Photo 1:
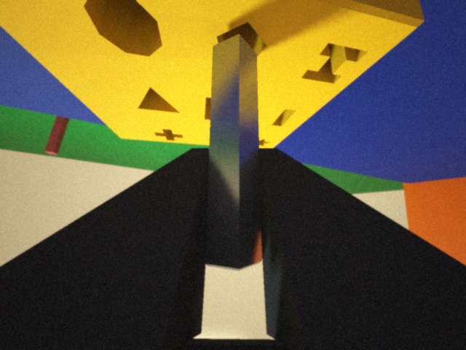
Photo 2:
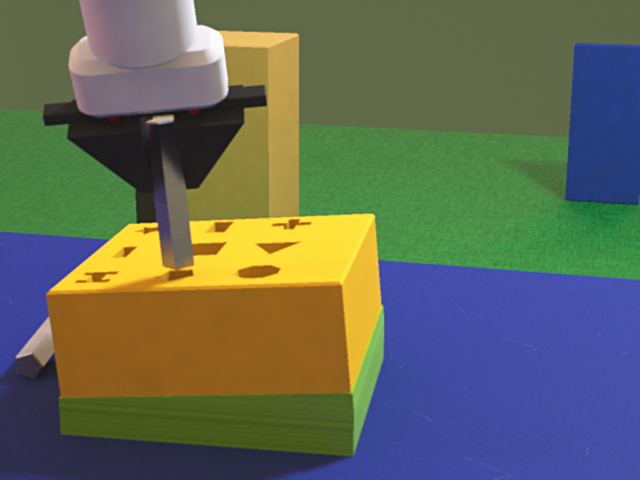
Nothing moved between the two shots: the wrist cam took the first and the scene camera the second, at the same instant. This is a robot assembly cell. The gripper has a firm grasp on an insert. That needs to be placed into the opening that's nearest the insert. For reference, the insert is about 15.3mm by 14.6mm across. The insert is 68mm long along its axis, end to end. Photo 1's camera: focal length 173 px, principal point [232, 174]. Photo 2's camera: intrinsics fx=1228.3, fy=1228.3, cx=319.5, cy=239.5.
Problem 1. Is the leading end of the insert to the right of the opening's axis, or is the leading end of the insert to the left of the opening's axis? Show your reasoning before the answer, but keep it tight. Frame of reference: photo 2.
Tip at [180, 265], opening at [176, 274]
Gap along the axis ≈ 4.9 mm
Pushed straight in, it lands at [181, 275]
Its miss has a component of 5.0 px to the right
Scale that way ≈ 2.17 px/mm
Offset = 5.0 / 2.17 = 2.3 mm
Final answer: right
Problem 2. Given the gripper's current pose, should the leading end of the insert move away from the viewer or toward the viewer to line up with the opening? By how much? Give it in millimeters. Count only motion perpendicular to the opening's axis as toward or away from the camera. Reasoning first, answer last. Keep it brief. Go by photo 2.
Photo 2: tip at [180, 265], opening at [176, 274]
Photo 1: tip at [233, 54], opening at [240, 49]
Let g be the gap along the axis, d the offset away from photo 2's camera, and s the offset to the right in photo 2
s ≈ 2.3 mm
In photo 2 it looks 4.0 mm out along the axis: 0.96 g + 0.27 d = 4.0
In photo 1 it looks 1.5 mm out along the axis: 0.67 g + 0.74 d + 0.04 s = 1.5
Solving: g = 4.9 mm, d = -2.5 mm
Final answer: away, 2.5 mm
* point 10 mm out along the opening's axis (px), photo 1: [241, 72]
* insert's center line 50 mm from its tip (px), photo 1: [233, 195]
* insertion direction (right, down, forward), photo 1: [0.01, -0.98, 0.20]
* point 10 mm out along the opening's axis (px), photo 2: [173, 253]
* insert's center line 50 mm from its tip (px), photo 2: [167, 159]
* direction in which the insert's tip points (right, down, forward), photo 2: [0.08, 0.96, 0.26]
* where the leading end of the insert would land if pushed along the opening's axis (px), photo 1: [234, 43]
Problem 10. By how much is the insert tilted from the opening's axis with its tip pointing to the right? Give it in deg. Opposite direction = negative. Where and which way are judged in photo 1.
0
